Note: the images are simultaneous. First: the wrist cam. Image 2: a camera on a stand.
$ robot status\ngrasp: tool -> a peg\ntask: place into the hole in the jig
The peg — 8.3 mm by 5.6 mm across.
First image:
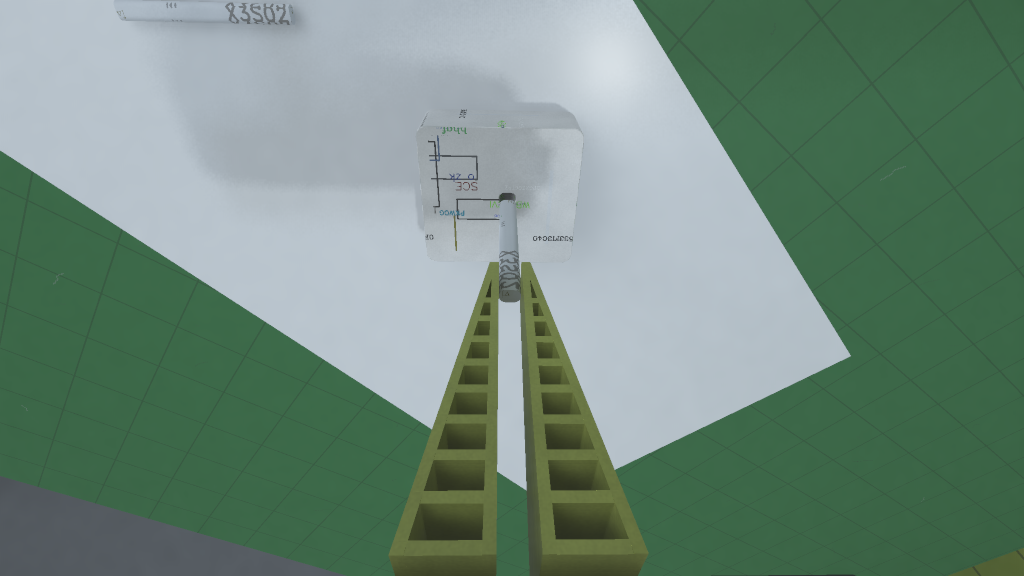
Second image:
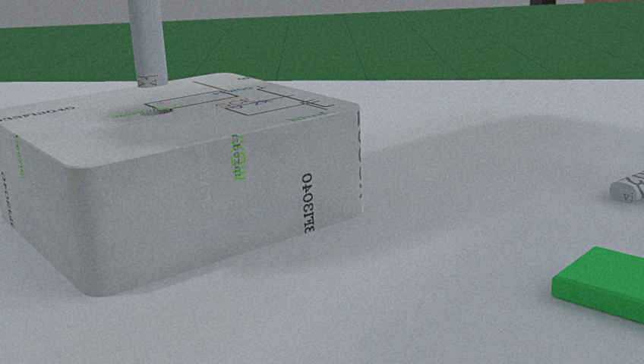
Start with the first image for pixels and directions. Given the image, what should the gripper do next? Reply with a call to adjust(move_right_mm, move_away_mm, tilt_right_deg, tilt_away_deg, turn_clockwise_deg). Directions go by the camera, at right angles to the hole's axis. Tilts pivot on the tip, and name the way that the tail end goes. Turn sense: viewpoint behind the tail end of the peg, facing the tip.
adjust(0.0, -0.2, 0, 0, 0)
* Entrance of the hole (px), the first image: (507, 198)
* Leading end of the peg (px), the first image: (507, 205)
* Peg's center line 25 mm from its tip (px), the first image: (508, 228)
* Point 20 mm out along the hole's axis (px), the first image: (507, 216)
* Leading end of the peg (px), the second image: (153, 84)
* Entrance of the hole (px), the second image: (156, 112)
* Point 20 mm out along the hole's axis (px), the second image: (148, 37)
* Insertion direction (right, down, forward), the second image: [0.04, 0.95, 0.32]
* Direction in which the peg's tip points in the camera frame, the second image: [0.04, 0.95, 0.32]
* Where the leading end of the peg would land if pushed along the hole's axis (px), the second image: (156, 111)
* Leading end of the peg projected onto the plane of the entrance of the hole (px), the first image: (507, 199)

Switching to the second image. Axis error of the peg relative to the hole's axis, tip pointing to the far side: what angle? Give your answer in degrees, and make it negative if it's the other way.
0
